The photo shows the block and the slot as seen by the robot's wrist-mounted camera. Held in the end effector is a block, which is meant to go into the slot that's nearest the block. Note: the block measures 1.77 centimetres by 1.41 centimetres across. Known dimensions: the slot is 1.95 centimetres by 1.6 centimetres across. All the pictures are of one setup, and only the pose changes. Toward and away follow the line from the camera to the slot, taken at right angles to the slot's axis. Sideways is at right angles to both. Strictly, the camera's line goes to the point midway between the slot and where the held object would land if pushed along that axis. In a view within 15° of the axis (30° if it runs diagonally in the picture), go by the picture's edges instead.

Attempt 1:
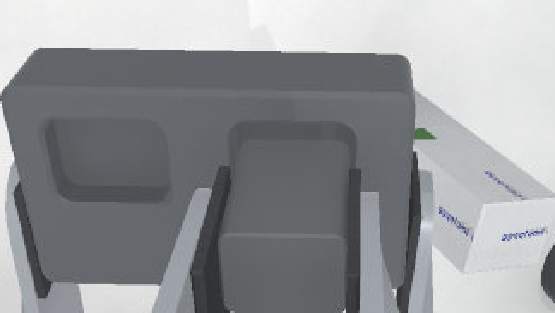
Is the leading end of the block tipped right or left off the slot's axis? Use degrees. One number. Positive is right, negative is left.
0
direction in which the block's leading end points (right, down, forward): [0.02, -0.57, 0.82]

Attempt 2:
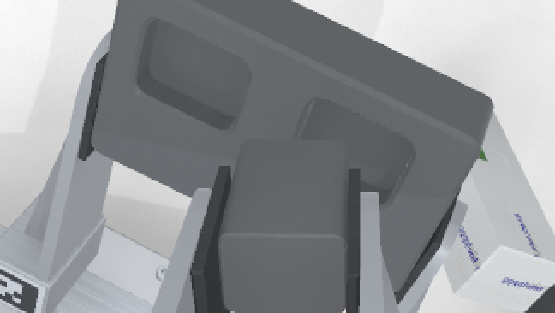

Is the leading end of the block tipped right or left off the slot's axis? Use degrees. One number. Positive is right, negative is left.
-13
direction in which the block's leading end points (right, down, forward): [0.02, -0.57, 0.82]

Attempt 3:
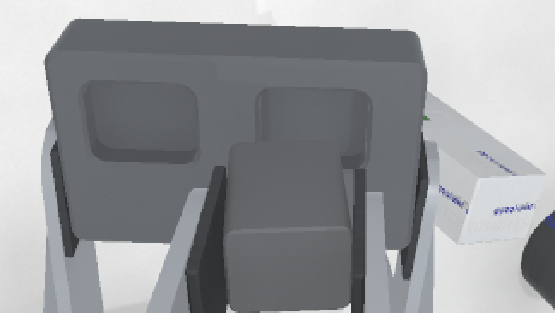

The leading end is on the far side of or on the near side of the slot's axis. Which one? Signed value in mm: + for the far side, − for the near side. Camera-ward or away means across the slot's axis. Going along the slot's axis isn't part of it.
-0.1

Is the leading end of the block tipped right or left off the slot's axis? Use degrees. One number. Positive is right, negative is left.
-4
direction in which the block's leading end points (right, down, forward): [-0.08, -0.54, 0.84]

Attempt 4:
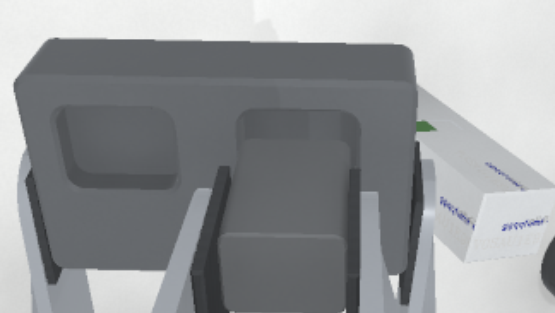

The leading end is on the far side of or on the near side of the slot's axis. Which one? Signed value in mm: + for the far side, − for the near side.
0.0

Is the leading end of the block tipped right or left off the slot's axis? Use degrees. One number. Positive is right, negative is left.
0
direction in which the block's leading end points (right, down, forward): [0.02, -0.57, 0.82]
